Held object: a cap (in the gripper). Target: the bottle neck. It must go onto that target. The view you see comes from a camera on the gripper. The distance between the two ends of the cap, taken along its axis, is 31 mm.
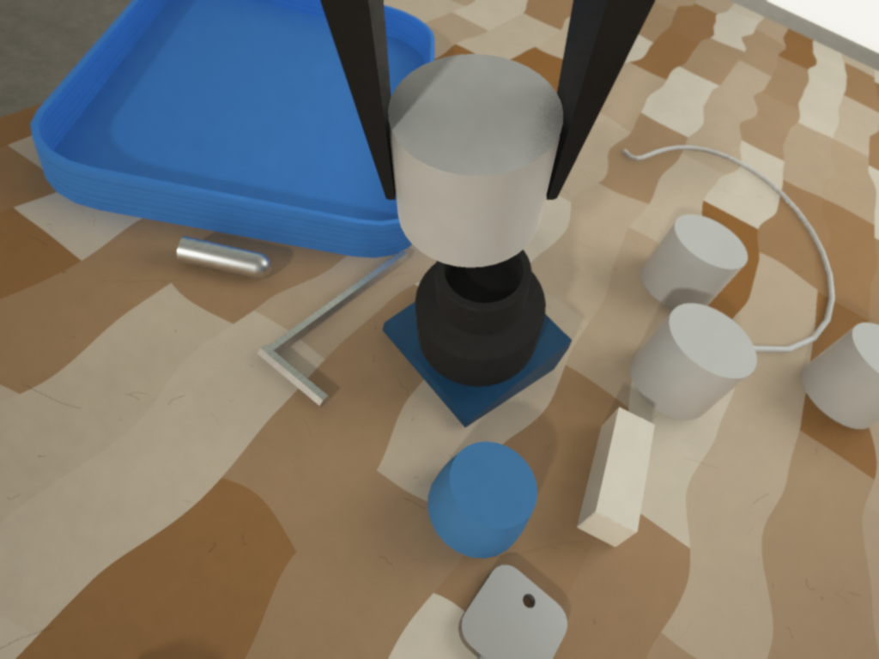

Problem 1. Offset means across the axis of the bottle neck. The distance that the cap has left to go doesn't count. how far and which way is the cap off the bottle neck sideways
5.3 mm left
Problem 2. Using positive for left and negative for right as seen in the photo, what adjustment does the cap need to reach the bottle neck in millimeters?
-5.3 mm
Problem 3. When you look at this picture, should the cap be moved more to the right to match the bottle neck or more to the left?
right
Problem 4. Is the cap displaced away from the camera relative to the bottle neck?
No
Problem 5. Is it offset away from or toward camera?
Toward
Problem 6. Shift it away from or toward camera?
Away
